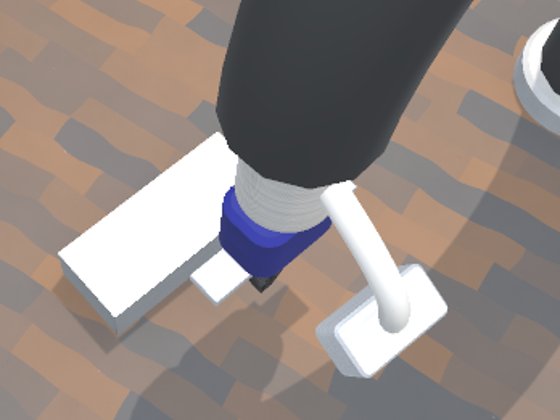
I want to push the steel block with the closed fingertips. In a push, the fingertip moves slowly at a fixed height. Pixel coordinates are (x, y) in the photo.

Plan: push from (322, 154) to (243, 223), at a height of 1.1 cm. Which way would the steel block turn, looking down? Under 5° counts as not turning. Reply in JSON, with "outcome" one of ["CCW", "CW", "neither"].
{"outcome": "CW"}
